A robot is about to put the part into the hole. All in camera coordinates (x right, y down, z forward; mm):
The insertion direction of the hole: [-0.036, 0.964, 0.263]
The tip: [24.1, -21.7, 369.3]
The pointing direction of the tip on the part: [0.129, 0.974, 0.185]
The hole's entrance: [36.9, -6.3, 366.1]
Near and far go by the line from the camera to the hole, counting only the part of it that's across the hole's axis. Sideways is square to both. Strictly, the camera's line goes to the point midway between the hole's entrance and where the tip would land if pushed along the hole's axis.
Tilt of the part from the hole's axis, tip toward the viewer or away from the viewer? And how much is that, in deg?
toward, 4 deg
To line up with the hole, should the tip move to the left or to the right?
right
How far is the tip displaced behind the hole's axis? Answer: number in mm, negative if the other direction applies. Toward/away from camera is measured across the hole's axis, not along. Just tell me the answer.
5.9
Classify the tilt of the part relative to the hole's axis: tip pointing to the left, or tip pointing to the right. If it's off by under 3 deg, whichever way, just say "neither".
right
